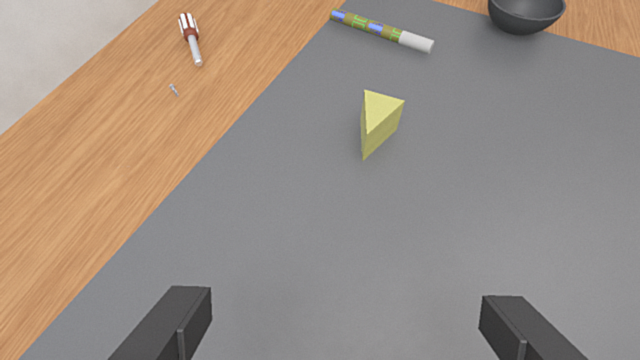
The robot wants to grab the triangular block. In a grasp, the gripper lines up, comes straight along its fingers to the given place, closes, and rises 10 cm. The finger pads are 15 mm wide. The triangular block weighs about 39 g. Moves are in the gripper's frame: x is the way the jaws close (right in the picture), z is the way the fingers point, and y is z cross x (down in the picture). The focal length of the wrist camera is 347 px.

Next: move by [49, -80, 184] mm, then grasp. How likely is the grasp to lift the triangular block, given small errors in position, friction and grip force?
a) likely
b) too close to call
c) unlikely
c

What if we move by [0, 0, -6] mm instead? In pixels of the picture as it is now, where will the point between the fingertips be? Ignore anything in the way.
[345, 315]

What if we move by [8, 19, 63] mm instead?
[351, 277]

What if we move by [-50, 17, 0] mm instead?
[222, 341]

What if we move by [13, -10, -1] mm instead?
[378, 286]

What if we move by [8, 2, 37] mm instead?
[357, 270]

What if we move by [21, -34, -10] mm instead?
[409, 238]

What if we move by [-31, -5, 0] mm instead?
[268, 294]
